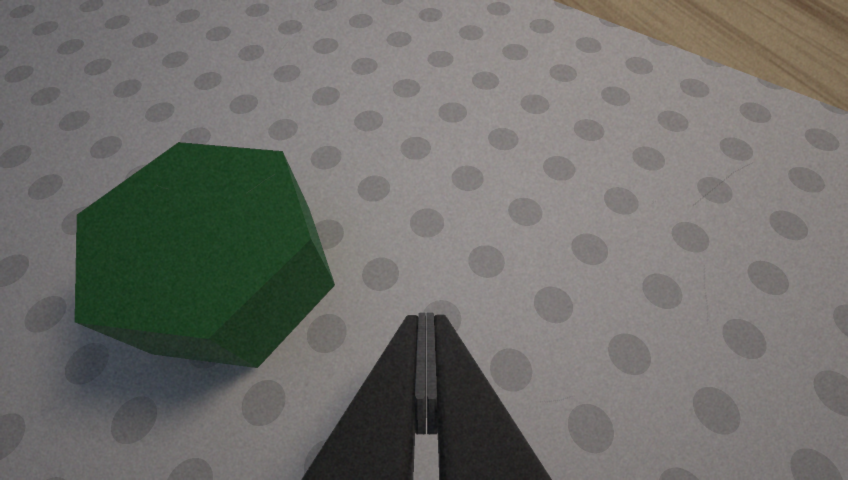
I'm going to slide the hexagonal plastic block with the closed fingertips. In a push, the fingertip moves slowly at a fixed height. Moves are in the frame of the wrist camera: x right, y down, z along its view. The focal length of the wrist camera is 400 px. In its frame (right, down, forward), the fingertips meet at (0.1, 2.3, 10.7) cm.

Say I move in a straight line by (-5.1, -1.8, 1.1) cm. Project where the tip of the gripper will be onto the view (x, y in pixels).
(253, 258)

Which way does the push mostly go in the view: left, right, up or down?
left

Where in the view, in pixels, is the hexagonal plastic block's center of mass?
(217, 253)

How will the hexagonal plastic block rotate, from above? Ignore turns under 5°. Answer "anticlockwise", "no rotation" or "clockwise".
no rotation

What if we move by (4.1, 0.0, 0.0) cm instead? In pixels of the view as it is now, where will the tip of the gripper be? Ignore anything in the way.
(580, 326)

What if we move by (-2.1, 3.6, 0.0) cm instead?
(346, 461)

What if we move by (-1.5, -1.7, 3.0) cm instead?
(381, 257)
